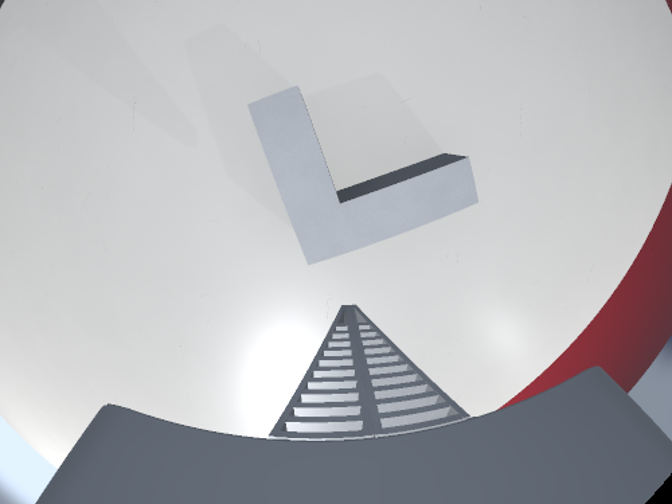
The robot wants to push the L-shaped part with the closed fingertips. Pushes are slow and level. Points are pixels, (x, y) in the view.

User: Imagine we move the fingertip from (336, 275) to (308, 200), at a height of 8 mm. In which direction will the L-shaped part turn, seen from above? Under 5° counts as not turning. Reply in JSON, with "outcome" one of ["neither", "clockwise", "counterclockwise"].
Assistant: {"outcome": "clockwise"}
